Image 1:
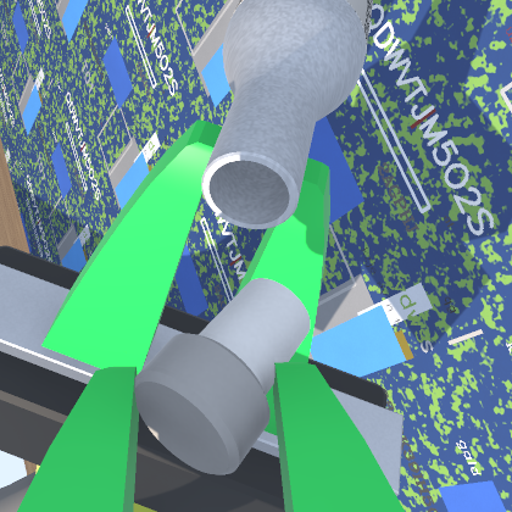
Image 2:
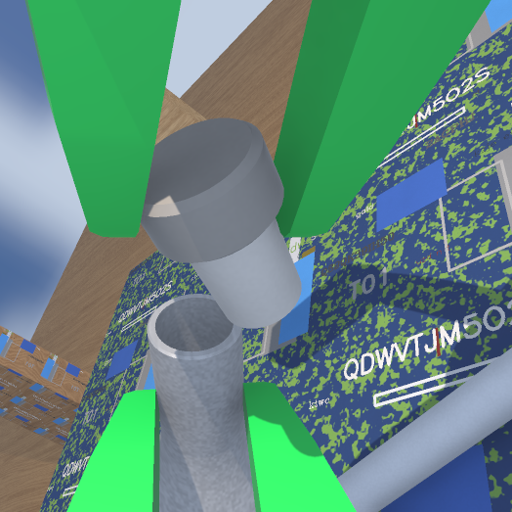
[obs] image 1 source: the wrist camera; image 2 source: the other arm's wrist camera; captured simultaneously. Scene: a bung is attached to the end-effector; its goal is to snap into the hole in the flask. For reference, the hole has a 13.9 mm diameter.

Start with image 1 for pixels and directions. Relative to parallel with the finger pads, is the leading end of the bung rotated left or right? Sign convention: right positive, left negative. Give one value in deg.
+37
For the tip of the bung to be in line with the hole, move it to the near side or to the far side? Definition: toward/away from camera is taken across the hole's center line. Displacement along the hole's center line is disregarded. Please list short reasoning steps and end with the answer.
Image 1: leading end at [276, 309], hole at [248, 193]
Image 2: leading end at [261, 294], hole at [194, 322]
Let g be the gap along the axis, d the offset away from image 1's camera, and s the offset to the right in image 1
s ≈ 9.3 mm
In image 1 it looks 16.6 mm out along the axis: 0.65 g + 0.76 d - 0.05 s = 16.6
In image 2 it looks 3.3 mm out along the axis: 0.74 g - 0.67 d + 0.07 s = 3.3
Solving: g = 13.5 mm, d = 10.9 mm
Answer: near side
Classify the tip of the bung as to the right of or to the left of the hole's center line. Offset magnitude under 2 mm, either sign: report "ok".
right
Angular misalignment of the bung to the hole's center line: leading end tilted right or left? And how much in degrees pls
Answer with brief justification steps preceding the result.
Leading end at [276, 309]
20 mm back along its center line: [205, 396]
If it were straight, that would be at [253, 416]
The difference has a component of 51.4 px left
At about 7.09 px/mm, that's 51.4 / 7.09 = 7.2 mm
Its tail end leans asin(7.2 / 20) = 21° that way, so its leading end points right
Answer: right, 21 degrees
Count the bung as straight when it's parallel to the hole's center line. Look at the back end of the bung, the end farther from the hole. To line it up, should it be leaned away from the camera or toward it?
Toward it
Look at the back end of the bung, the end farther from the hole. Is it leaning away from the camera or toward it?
Away
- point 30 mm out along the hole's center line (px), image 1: [205, 330]
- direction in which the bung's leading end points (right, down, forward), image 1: [0.59, -0.48, 0.65]
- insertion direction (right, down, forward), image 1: [0.26, -0.57, 0.78]
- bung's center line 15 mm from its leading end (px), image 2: [223, 222]
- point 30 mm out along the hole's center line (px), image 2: [181, 171]
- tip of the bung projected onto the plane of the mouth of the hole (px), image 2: [261, 359]
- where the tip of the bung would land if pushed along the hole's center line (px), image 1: [289, 252]
